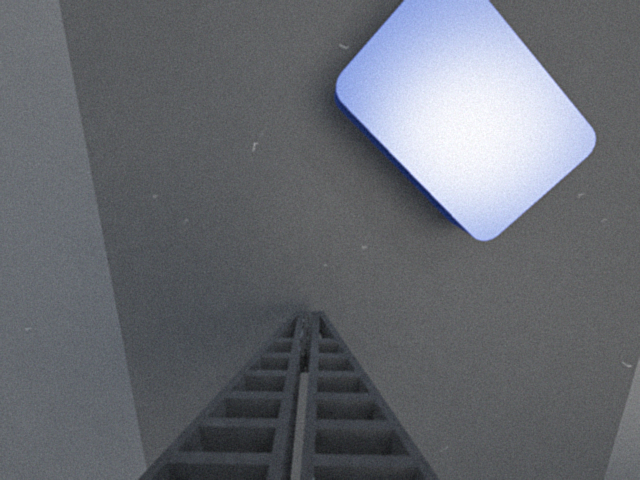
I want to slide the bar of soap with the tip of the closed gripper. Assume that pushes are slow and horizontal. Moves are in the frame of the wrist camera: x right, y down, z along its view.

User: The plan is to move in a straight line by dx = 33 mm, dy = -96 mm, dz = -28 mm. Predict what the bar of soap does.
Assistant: It slides, and turns clockwise by about 35° (seen from above).

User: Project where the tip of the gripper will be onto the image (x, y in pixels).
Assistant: (398, 68)

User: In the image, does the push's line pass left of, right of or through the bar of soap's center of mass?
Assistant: Left of it

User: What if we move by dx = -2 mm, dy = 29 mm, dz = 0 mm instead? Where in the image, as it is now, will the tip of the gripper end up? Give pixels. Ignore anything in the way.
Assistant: (304, 386)

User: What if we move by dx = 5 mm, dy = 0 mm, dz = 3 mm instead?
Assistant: (319, 317)

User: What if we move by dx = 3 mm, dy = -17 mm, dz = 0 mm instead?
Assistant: (315, 280)
